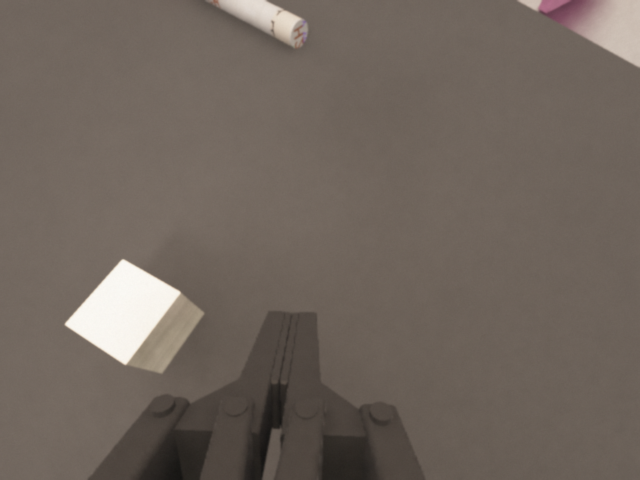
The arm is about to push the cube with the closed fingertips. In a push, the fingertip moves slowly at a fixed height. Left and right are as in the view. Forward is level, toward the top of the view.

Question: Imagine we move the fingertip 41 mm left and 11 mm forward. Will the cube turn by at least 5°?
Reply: Yes.

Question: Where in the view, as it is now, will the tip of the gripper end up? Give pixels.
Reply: [173, 298]

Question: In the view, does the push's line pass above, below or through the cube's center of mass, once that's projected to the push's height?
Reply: Above it

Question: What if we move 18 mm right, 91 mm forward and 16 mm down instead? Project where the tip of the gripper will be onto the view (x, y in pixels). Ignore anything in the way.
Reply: [338, 153]
